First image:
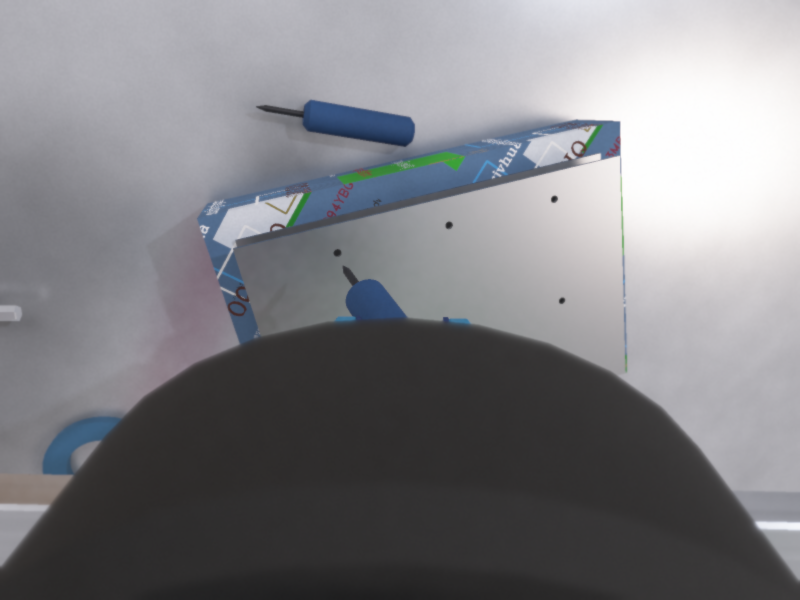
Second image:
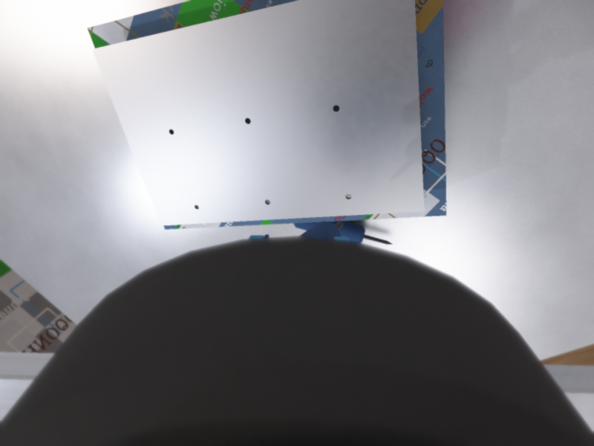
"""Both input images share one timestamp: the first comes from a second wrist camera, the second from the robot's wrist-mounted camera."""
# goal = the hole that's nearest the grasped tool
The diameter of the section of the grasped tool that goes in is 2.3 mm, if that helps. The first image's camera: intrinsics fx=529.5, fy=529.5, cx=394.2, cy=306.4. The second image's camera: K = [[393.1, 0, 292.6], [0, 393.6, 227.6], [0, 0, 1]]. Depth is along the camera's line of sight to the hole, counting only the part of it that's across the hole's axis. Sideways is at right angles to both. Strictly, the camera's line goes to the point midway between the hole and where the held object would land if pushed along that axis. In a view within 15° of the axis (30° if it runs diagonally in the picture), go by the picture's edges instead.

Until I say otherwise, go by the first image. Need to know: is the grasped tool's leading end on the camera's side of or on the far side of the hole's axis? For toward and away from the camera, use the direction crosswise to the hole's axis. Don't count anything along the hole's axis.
camera's side
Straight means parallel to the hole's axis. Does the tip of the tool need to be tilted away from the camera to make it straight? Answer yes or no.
yes
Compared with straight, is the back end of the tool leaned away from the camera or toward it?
Away from the camera
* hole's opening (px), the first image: [337, 253]
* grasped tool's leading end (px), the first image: [343, 265]
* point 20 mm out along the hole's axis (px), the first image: [345, 269]
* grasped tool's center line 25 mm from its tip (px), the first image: [373, 309]
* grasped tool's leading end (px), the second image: [342, 222]
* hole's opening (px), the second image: [348, 196]
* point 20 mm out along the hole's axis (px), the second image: [341, 217]
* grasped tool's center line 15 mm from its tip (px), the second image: [330, 233]
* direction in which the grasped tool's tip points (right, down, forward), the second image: [0.43, -0.27, 0.86]
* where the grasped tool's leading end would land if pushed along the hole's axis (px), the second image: [350, 200]
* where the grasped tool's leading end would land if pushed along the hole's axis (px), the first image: [334, 248]
